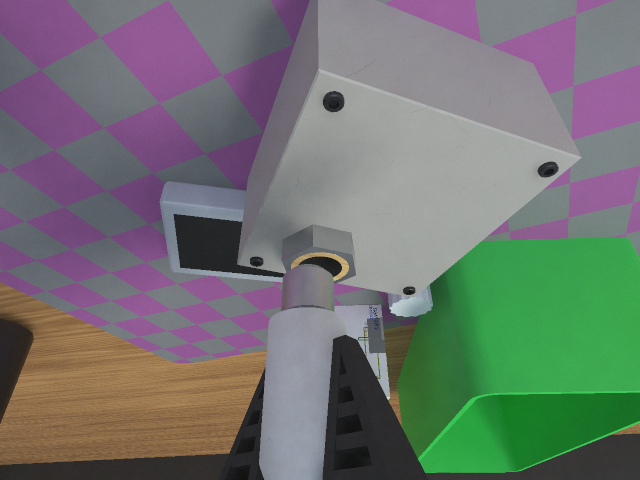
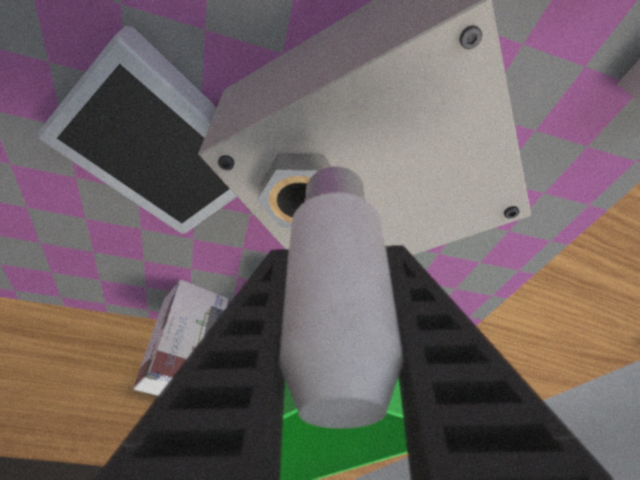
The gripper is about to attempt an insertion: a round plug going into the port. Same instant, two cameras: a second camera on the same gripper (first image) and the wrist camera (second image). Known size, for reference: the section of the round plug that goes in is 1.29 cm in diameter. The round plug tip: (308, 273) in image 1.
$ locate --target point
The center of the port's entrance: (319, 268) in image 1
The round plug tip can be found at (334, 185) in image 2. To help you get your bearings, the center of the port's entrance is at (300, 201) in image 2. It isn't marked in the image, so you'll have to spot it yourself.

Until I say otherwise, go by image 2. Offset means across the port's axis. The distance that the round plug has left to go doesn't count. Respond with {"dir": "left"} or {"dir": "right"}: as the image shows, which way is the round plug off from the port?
{"dir": "right"}
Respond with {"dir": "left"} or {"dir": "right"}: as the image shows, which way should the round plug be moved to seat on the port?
{"dir": "left"}
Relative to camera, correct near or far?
Far
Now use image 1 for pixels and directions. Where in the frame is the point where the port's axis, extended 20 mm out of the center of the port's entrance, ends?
(320, 330)
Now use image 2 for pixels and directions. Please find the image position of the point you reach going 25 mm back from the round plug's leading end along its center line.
(337, 270)
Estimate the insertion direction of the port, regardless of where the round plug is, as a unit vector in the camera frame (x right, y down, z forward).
[0.00, -0.73, 0.68]
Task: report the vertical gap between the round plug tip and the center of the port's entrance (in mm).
12.0
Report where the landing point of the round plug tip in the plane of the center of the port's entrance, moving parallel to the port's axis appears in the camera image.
(333, 155)
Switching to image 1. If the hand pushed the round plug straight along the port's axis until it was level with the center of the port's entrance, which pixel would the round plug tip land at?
(308, 235)
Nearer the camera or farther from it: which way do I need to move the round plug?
Farther from it.
